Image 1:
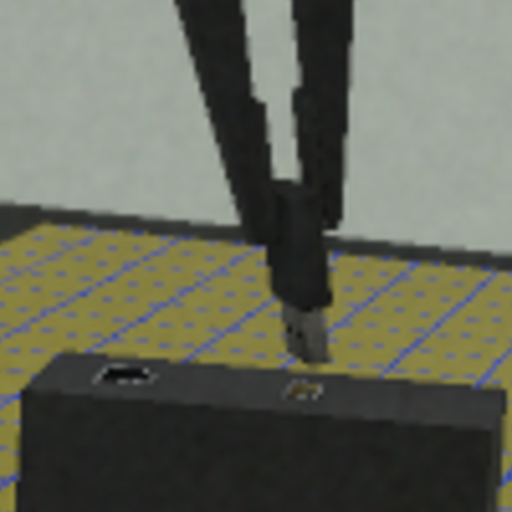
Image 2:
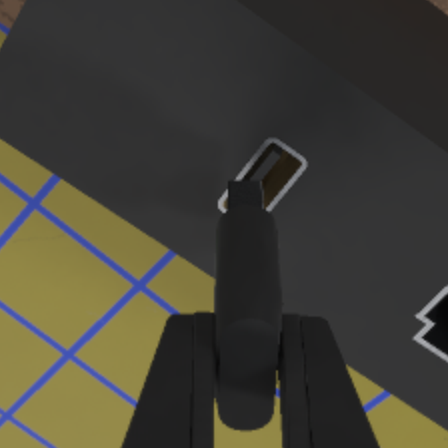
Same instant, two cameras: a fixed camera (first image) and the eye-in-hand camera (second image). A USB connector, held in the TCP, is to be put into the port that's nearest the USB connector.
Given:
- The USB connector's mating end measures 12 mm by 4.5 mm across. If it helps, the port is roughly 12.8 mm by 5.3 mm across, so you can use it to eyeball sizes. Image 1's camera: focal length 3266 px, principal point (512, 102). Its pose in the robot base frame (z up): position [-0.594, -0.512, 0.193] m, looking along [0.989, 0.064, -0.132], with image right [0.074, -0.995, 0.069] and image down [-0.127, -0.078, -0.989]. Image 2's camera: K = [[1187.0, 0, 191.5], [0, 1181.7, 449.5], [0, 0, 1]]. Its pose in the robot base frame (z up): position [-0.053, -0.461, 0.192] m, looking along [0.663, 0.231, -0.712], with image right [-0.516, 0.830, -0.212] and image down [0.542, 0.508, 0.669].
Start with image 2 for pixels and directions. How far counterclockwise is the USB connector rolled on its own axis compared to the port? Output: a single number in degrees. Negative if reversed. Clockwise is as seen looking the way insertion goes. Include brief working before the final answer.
Across its tip, its midline runs from (226, 218) to (260, 219)
Matched to the port, that would run from (229, 211) to (257, 227)
So it's rolled about 31° counterclockwise
=> 31
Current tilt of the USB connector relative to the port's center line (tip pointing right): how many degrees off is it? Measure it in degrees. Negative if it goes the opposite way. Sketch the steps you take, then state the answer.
Tip at (243, 219)
30 mm back along its center line: (247, 353)
If it were straight, that would be at (196, 355)
The difference has a component of 46.7 px right
At about 8.61 px/mm, that's 46.7 / 8.61 = 5.4 mm
Its back end leans asin(5.4 / 30) = 10° that way, so its tip points left
=> -10
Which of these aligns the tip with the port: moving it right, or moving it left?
right
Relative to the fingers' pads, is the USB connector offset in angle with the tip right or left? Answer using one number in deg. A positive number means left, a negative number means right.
0
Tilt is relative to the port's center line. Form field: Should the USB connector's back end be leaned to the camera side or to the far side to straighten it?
The back end should be leaned 4° to the far side.
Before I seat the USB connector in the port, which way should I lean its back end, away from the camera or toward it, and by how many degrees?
Away from the camera, by 4 degrees.
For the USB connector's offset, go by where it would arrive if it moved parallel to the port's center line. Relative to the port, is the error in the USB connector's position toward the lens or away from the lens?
Away from the lens
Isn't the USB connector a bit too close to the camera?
No
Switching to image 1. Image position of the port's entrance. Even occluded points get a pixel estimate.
(304, 390)
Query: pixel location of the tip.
(308, 357)
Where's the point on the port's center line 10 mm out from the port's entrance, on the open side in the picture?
(307, 340)
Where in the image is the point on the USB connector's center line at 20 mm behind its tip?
(297, 260)
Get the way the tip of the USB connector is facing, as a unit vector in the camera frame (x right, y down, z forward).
[0.09, 0.97, 0.24]
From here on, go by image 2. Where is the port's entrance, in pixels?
(261, 184)
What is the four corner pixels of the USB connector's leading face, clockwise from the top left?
(228, 179), (262, 179), (257, 257), (225, 256)
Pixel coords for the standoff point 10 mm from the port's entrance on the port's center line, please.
(248, 223)
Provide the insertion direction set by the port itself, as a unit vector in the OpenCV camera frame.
[0.21, -0.67, 0.71]
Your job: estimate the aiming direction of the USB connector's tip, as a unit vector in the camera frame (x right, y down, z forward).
[0.02, -0.66, 0.75]
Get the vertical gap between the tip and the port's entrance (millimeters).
6.2
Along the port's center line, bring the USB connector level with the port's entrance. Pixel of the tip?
(251, 195)
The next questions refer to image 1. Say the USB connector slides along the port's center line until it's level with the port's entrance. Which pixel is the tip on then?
(306, 388)
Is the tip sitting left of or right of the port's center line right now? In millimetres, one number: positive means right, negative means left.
0.4
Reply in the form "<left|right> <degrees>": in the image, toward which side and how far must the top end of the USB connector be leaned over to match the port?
right 9
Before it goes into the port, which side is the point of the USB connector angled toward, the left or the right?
It's angled toward the right.
